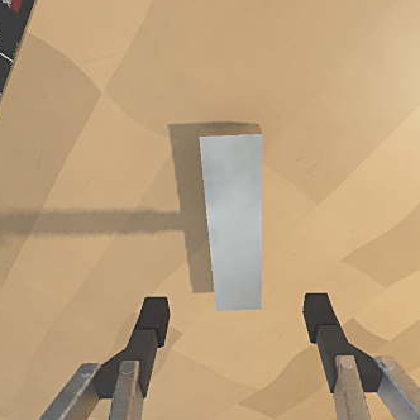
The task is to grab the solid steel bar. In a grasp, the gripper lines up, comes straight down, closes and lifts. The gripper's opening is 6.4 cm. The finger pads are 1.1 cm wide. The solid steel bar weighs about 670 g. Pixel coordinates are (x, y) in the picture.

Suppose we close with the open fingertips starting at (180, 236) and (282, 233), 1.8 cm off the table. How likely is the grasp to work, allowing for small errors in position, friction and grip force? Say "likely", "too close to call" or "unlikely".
too close to call
